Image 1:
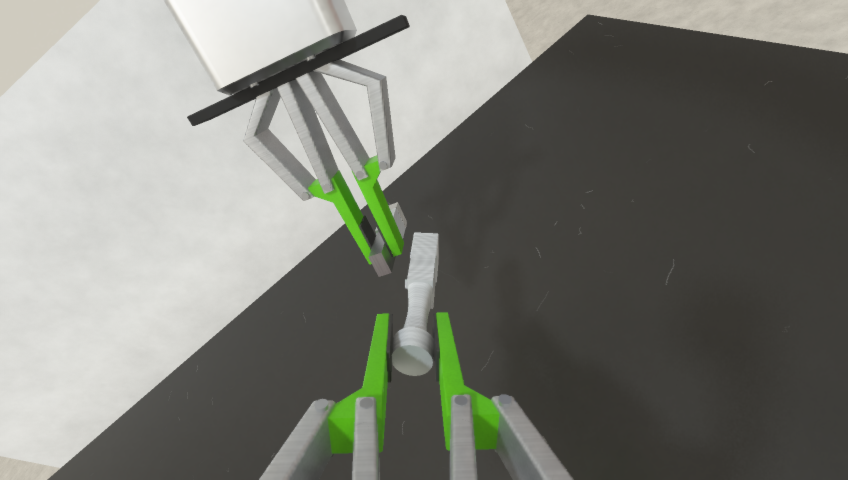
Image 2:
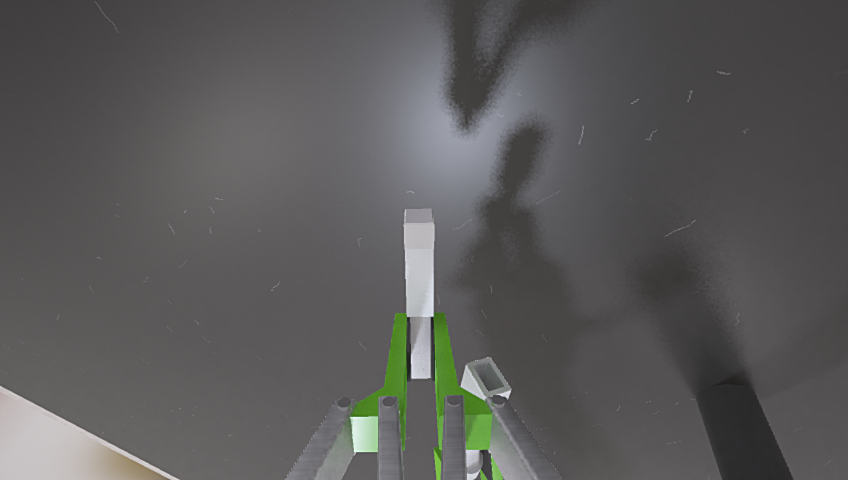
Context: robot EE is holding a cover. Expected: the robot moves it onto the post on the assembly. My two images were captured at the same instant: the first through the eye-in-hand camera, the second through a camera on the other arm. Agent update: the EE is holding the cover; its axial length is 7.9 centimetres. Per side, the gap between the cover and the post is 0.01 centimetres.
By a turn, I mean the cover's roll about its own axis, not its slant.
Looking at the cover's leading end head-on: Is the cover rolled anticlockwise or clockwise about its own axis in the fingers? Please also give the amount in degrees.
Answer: 2 deg clockwise
